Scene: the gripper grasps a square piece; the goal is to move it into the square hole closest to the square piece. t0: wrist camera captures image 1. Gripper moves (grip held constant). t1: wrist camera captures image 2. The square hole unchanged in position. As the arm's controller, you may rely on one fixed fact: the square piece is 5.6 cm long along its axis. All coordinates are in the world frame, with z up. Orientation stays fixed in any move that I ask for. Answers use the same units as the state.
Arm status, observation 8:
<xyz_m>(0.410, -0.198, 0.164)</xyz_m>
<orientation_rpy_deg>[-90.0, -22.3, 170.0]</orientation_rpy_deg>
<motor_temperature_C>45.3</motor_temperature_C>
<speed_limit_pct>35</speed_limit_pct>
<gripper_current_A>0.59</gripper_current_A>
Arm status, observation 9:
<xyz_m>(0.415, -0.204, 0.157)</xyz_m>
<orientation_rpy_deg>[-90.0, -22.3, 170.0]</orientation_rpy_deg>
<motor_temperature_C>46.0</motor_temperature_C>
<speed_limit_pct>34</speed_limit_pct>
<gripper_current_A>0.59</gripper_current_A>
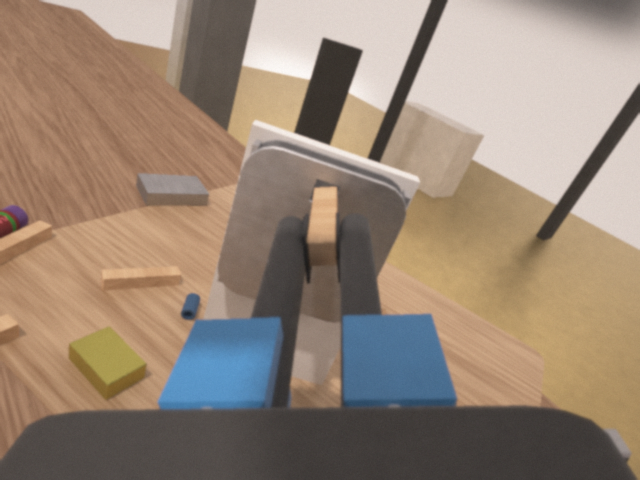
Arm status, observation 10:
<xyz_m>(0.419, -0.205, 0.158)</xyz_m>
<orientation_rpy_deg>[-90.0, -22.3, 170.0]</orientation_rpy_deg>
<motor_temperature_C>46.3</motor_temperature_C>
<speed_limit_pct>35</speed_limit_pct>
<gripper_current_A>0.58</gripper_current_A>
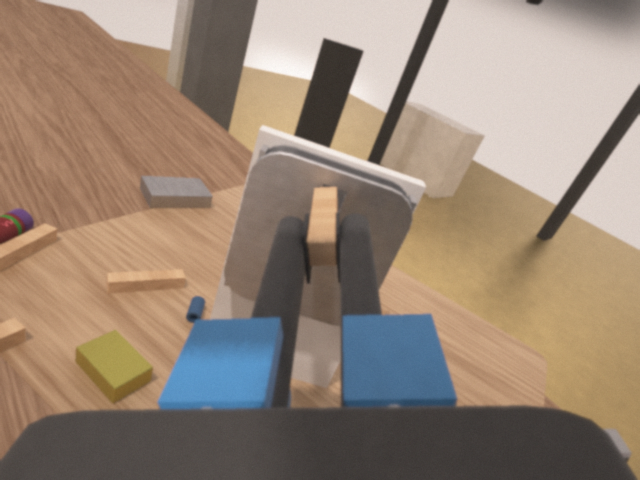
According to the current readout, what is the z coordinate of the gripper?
0.158
